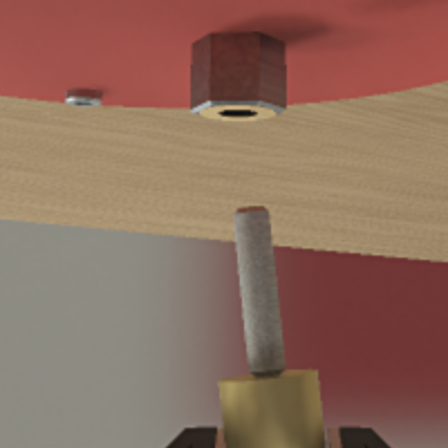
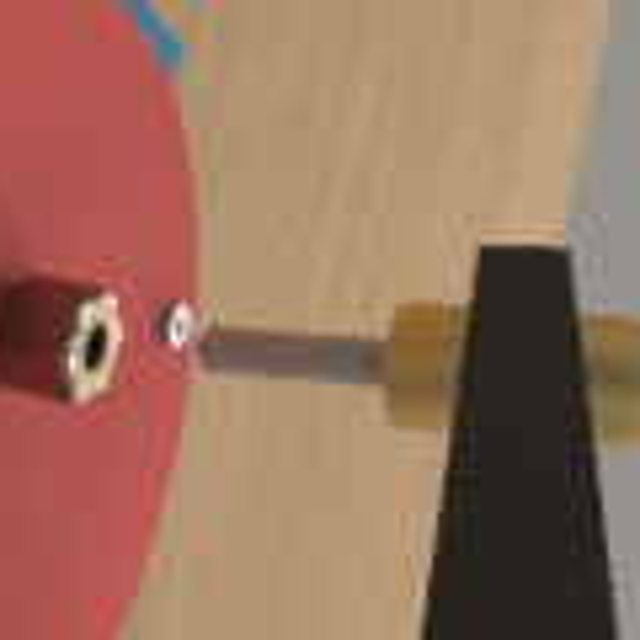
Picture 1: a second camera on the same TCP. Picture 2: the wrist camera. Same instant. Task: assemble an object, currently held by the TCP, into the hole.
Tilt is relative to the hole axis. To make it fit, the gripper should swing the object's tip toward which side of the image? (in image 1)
Right
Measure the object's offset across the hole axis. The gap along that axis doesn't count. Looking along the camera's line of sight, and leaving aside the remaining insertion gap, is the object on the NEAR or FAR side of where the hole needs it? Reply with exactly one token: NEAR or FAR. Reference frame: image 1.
FAR
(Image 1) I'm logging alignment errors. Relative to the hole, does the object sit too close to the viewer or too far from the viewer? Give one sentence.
It sits too far from the viewer.
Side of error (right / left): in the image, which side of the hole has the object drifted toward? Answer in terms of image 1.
Right
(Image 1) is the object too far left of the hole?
no
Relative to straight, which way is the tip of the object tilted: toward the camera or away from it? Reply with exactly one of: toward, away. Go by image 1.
toward
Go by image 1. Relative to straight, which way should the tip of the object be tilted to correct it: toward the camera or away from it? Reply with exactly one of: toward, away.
away
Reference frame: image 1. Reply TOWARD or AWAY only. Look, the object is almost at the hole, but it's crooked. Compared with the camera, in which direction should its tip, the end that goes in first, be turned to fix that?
AWAY
